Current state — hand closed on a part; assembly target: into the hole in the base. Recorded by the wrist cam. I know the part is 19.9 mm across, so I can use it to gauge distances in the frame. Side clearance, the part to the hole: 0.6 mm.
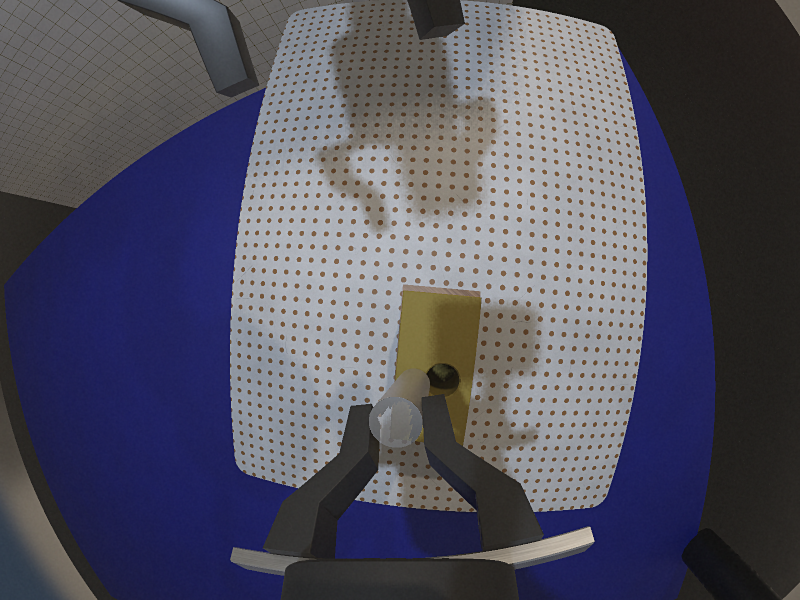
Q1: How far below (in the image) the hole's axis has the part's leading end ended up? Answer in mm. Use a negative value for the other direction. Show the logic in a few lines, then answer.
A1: Leading end at (413, 384), hole at (442, 381)
Gap along the axis ≈ 0.9 mm
Pushed straight in, it lands at (413, 383)
Its miss has a component of 3.3 px toward the bottom of the picture
Scale that way ≈ 1.58 px/mm
Offset = 3.3 / 1.58 = 2.1 mm
=> 2.1

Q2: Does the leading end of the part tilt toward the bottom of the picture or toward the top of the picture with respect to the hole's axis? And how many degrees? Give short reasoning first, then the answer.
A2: Leading end at (413, 384)
50 mm back along its center line: (404, 403)
If it were straight, that would be at (406, 412)
The difference has a component of 8.6 px toward the top of the picture
At about 2.02 px/mm, that's 8.6 / 2.02 = 4.3 mm
Its back end leans asin(4.3 / 50) = 5° that way, so its leading end points toward the bottom of the picture
=> down, 5°

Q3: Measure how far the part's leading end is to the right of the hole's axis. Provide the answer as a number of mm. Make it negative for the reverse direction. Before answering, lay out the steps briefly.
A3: Leading end at (413, 384), hole at (442, 381)
Gap along the axis ≈ 0.9 mm
Pushed straight in, it lands at (413, 383)
Its miss has a component of 28.3 px to the left
Scale that way ≈ 1.65 px/mm
Offset = 28.3 / 1.65 = 17.2 mm
=> -17.2

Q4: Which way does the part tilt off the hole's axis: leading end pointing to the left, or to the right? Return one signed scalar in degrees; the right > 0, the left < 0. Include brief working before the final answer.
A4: Leading end at (413, 384)
50 mm back along its center line: (404, 403)
If it were straight, that would be at (406, 412)
The difference has a component of 1.7 px to the left
At about 2.17 px/mm, that's 1.7 / 2.17 = 0.8 mm
Its back end leans asin(0.8 / 50) = 1° that way, so its leading end points to the right
=> 1

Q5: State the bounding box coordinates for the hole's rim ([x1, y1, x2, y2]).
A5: [424, 364, 459, 397]

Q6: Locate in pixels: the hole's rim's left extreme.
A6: (424, 380)

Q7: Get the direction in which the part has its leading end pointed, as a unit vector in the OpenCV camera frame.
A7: [0.12, 0.08, 0.99]

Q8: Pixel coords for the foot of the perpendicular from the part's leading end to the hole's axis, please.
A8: (442, 381)

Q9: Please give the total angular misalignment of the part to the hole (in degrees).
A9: 5°
